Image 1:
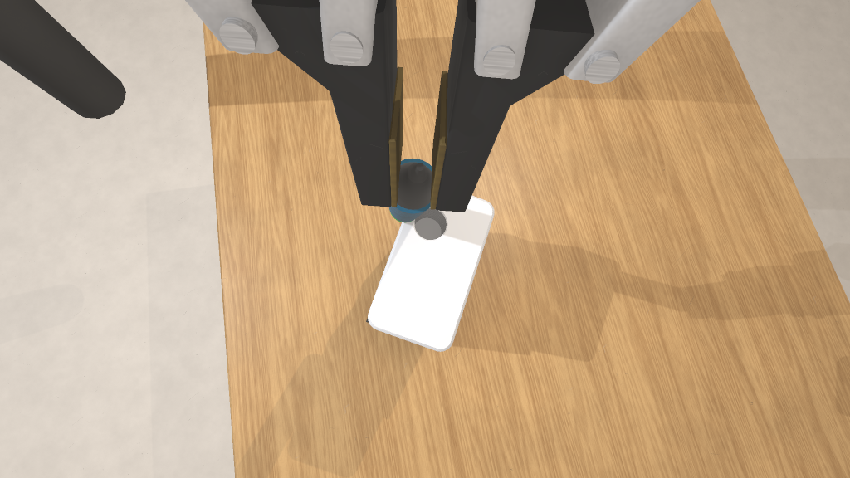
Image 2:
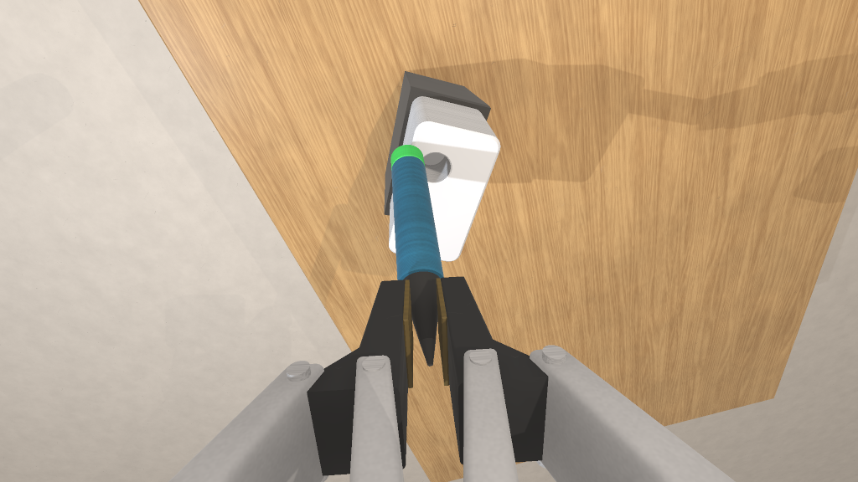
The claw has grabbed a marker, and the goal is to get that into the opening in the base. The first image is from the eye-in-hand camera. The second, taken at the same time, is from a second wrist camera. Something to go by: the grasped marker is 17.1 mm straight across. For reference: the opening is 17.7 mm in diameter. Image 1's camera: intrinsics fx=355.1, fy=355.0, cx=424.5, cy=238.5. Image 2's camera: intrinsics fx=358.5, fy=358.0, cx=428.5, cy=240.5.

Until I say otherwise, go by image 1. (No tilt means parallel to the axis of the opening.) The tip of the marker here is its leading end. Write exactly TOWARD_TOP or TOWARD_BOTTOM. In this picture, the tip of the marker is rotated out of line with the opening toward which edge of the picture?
TOWARD_TOP
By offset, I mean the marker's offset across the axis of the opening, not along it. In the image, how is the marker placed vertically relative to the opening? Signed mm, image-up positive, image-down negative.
+8.7 mm
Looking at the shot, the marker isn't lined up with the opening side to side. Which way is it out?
Left
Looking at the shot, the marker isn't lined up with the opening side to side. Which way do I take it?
Right
